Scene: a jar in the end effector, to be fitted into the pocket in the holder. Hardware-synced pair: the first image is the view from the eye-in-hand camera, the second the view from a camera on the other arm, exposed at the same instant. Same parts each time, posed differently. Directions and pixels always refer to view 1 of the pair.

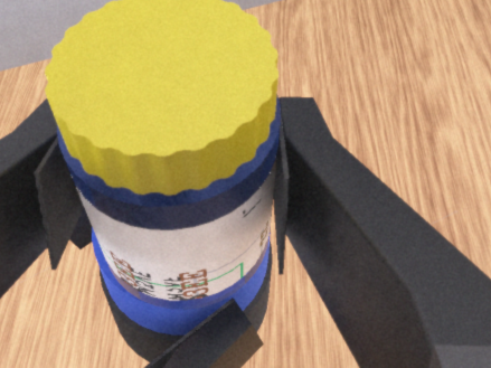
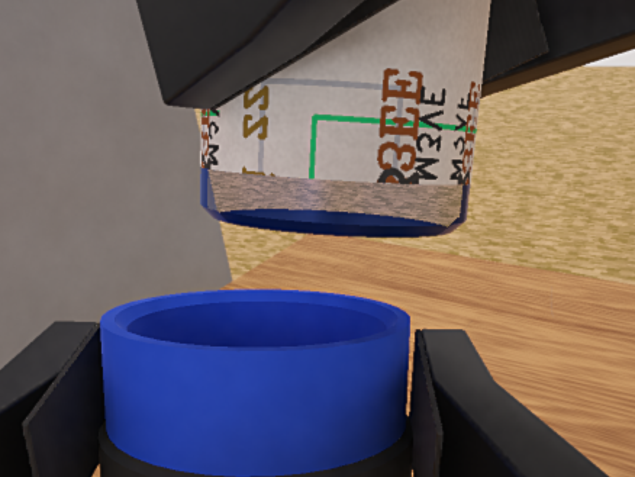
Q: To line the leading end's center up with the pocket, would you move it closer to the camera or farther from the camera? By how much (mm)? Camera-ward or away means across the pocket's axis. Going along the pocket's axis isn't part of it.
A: 14.6 mm farther
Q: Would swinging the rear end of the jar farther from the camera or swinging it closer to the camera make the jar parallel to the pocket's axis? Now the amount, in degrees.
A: 3° farther
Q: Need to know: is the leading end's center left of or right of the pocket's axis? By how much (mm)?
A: 1.2 mm right
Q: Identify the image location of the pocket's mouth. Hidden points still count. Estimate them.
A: (181, 220)
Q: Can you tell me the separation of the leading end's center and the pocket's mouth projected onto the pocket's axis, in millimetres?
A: 17.9

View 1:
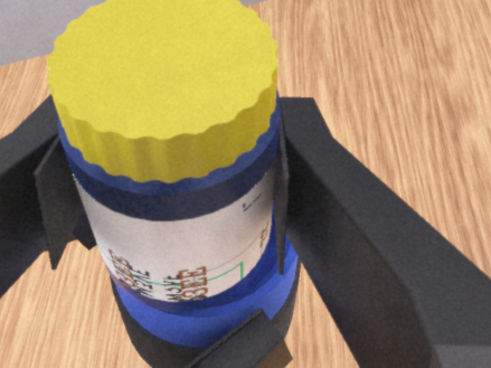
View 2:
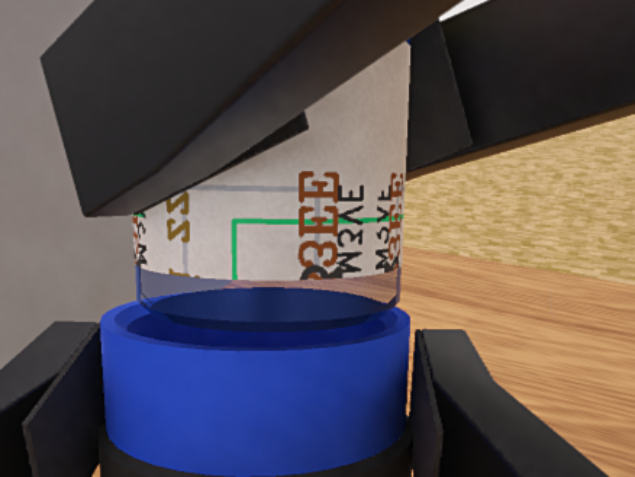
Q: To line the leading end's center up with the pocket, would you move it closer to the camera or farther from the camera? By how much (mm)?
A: 5.6 mm farther
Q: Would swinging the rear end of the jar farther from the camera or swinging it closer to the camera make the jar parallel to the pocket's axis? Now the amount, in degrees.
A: 0°
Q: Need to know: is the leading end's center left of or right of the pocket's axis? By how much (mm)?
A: 5.0 mm left
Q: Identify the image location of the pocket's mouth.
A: (202, 219)
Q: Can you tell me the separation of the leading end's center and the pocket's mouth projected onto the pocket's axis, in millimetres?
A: 2.9

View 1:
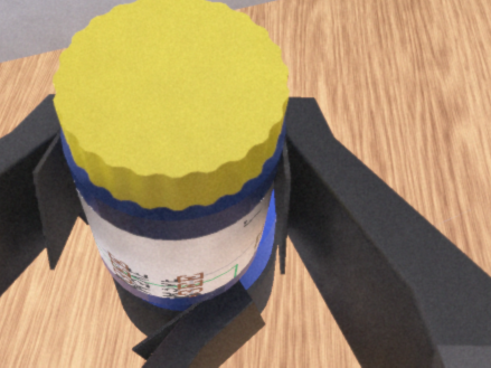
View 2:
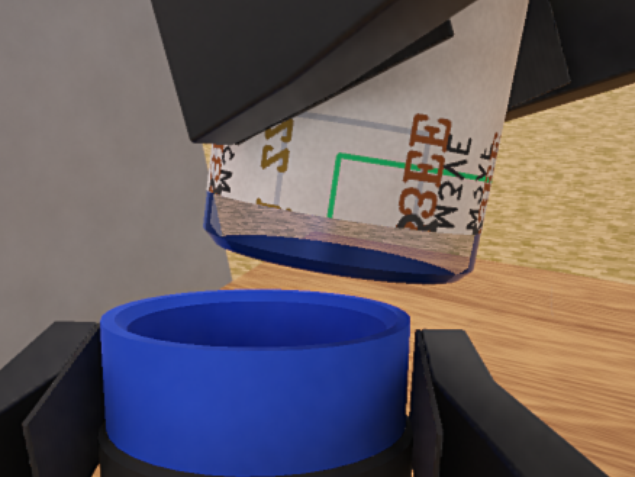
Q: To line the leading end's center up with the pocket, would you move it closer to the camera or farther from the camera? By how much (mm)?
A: 17.2 mm farther
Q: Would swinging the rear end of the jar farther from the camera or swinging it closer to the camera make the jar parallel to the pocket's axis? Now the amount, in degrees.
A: 7° farther
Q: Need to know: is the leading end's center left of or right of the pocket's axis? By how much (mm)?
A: 3.4 mm left
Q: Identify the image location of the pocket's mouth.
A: (188, 197)
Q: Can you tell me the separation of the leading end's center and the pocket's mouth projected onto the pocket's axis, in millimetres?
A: 12.2

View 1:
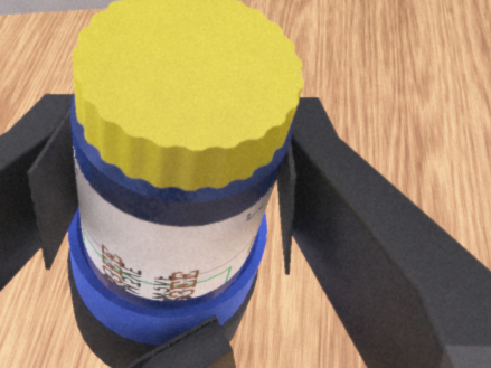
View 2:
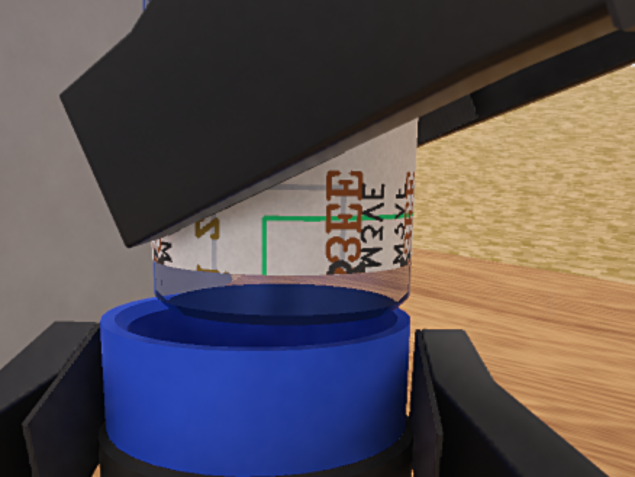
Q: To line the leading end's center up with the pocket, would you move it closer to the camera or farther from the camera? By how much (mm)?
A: 5.7 mm farther
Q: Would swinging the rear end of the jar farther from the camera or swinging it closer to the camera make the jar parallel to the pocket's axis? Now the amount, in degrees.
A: 0°
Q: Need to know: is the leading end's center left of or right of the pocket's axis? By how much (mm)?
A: 0.0 mm
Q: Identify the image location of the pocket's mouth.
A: (170, 218)
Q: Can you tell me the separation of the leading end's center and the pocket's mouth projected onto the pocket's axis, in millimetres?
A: 3.1

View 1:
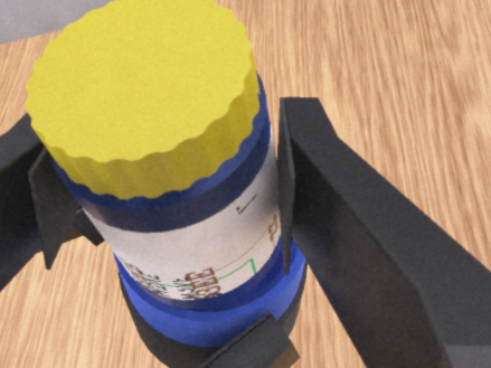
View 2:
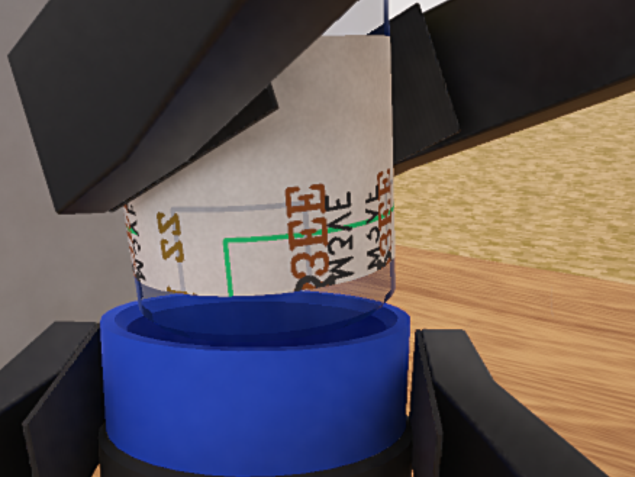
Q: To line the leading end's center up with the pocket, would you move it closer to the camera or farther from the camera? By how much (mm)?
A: 3.8 mm farther
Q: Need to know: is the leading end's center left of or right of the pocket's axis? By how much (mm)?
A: 2.1 mm left
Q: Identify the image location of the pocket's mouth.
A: (210, 220)
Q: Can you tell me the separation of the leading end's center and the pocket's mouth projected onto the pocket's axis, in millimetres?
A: 3.2
